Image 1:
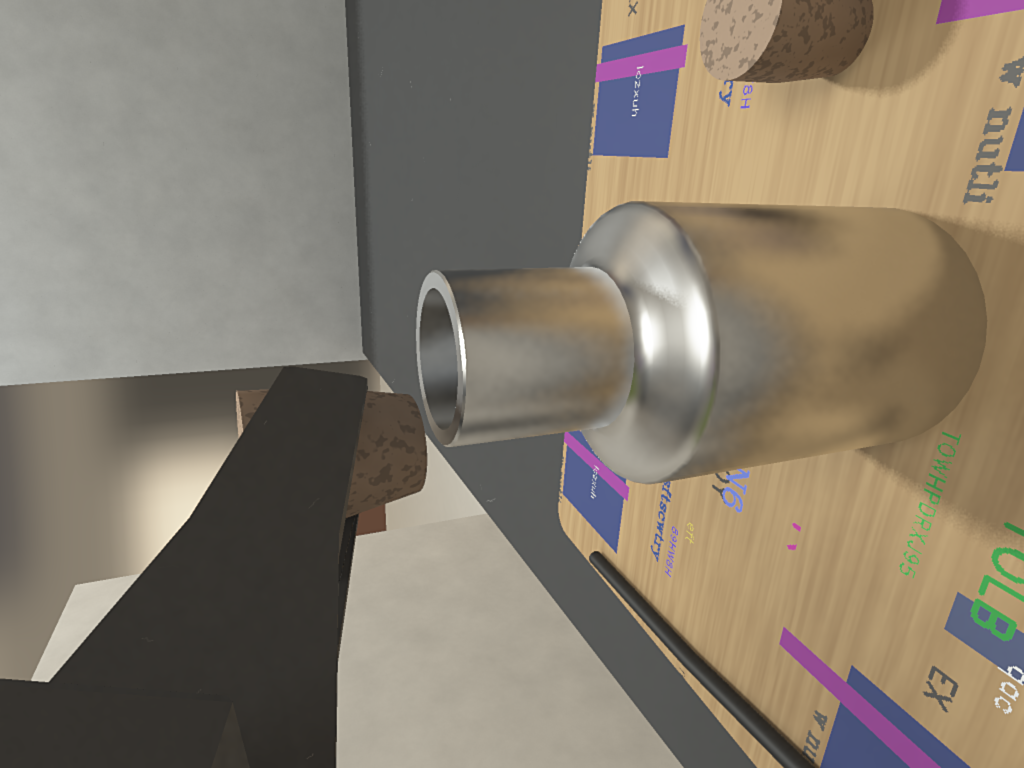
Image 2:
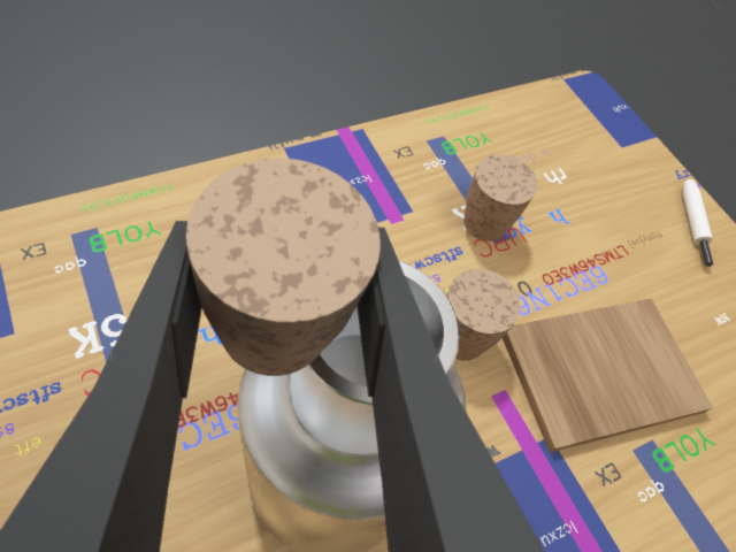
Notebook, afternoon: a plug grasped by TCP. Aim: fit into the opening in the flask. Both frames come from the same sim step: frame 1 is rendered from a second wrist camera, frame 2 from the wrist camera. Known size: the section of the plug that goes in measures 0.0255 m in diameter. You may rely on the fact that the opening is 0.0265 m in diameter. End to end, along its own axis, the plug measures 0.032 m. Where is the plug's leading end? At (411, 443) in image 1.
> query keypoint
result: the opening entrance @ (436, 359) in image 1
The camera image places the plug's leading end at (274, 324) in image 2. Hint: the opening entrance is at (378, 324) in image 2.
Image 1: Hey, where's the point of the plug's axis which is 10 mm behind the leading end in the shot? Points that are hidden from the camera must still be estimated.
(362, 449)

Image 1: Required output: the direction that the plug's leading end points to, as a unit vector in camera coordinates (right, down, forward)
[0.89, -0.08, 0.44]

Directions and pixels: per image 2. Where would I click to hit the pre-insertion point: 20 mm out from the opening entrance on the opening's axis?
(395, 271)

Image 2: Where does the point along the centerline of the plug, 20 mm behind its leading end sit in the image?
(281, 273)

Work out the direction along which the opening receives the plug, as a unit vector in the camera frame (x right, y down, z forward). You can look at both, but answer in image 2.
[-0.13, 0.52, 0.84]

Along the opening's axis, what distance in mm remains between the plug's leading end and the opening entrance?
4 mm

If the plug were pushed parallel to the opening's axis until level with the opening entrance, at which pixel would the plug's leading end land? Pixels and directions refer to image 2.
(274, 333)

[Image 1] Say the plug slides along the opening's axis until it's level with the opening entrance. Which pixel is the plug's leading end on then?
(428, 440)

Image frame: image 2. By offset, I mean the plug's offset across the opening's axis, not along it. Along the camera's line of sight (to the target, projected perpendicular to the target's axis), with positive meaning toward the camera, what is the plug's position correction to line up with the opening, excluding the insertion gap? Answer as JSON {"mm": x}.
{"mm": -5}

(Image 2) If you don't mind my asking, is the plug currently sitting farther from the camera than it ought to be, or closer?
closer

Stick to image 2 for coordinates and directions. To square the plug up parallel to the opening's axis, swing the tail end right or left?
Left

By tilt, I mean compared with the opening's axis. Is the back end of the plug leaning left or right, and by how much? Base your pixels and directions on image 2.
Right, 4°

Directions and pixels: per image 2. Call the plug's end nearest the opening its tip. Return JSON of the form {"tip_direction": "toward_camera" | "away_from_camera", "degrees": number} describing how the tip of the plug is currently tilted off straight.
{"tip_direction": "away_from_camera", "degrees": 3}

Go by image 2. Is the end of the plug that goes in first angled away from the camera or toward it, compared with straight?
away
